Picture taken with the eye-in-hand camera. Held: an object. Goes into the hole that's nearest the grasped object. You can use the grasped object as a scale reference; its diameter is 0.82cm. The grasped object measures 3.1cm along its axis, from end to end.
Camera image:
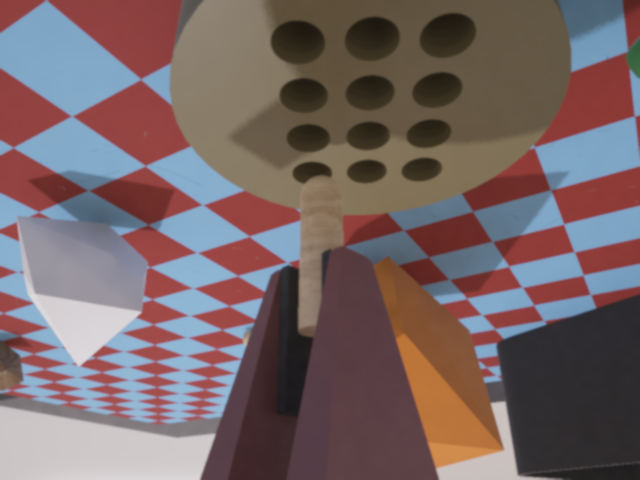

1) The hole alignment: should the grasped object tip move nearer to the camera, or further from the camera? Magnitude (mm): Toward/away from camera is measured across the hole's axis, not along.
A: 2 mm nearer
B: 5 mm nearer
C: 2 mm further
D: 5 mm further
A
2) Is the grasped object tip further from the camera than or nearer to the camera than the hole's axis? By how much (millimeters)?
2 mm further
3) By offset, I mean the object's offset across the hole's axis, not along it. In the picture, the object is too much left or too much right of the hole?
Too much right
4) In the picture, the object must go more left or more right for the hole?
More left
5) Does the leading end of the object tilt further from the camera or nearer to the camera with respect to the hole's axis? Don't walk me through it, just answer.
nearer
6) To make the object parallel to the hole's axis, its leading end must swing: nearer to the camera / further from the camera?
further
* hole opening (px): (308, 138)
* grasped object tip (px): (321, 179)
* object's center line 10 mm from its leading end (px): (321, 224)
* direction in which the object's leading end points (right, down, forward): [0.00, -0.90, 0.43]
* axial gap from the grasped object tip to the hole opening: 8 mm
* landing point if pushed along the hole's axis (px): (321, 146)
